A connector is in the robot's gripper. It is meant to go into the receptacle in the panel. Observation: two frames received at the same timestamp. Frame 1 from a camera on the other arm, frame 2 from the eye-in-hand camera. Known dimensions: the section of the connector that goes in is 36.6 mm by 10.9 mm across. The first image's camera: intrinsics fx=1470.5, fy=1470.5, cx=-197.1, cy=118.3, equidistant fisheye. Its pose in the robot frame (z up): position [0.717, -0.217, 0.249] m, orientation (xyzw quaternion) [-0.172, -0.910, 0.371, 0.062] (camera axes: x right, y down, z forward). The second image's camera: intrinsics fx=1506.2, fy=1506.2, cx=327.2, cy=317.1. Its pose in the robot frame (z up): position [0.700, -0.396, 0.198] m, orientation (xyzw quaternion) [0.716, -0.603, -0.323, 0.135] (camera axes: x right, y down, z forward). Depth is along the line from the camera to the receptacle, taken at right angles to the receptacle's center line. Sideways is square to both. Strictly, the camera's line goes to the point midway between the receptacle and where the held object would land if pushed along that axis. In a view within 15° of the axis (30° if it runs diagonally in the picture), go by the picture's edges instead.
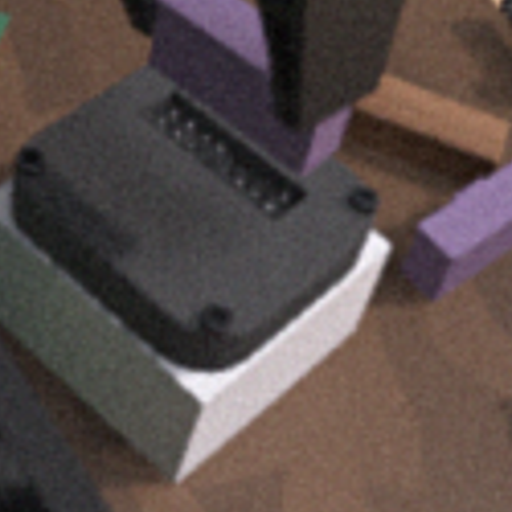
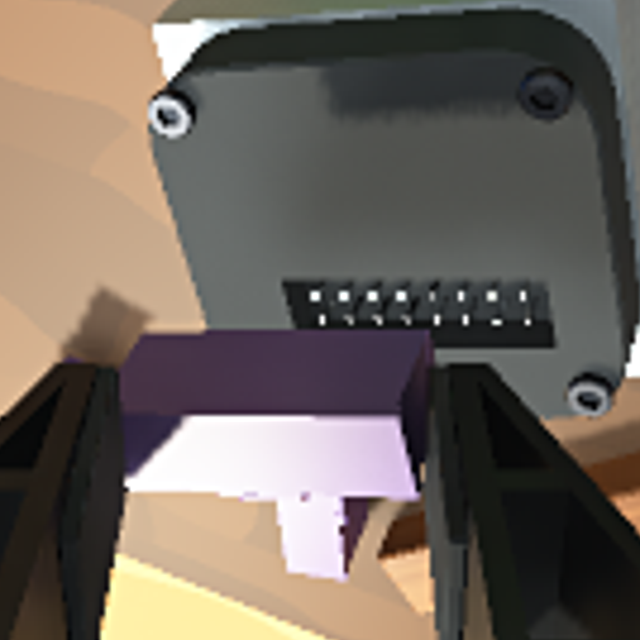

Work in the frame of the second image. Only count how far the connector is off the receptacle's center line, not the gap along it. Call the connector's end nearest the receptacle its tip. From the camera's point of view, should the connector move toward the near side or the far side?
Toward the far side.
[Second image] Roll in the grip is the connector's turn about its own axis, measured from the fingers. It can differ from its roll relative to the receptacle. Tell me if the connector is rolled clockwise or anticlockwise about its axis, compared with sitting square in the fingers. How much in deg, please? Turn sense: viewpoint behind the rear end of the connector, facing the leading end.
Anticlockwise, 14°
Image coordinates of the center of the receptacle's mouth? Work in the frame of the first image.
[223, 153]
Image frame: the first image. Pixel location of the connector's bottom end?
[240, 107]
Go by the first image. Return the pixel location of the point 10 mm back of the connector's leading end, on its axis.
[251, 66]
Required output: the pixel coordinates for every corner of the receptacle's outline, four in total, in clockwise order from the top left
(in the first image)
[137, 113], [174, 89], [310, 194], [274, 222]
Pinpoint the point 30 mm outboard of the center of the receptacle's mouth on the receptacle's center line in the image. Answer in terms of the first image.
[253, 41]
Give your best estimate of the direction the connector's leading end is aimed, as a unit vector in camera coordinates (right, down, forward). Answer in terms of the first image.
[0.02, 0.70, 0.71]
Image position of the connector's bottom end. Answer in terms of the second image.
[292, 365]
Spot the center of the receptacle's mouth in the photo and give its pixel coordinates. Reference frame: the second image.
[416, 314]
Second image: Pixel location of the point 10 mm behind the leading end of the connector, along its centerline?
[265, 418]
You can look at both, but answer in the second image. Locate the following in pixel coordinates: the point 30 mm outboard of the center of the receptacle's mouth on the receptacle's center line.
[352, 460]
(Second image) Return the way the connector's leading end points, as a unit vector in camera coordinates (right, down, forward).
[0.29, -0.58, 0.76]
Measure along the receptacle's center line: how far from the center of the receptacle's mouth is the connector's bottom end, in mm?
25 mm
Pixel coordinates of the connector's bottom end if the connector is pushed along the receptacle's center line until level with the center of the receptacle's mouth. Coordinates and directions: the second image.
[352, 250]
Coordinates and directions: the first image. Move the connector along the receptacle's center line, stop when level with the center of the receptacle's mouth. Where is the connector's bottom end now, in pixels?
[215, 198]
